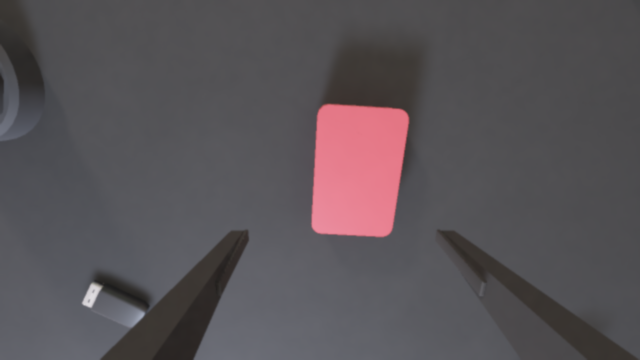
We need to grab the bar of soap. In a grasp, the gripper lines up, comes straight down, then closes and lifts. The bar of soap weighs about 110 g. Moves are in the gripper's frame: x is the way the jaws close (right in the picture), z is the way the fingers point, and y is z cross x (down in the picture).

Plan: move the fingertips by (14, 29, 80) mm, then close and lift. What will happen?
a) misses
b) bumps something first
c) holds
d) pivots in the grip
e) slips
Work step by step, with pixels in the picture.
Open fingertips: (296, 217) and (405, 217)
Their height above the table: 10 mm
Way in: clear.
The fingers overlap it by 16 mm from their tips.
Width at the pads: 57 mm
Once gripped, the pads press on it about 5° from head-on.
Weight: about 110 g
Center of mass: (354, 170), 39 mm horizontally from the middle of where it's gripped
The pads can hold that.
Answer: c

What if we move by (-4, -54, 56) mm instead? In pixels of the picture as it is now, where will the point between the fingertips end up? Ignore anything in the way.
(330, 108)
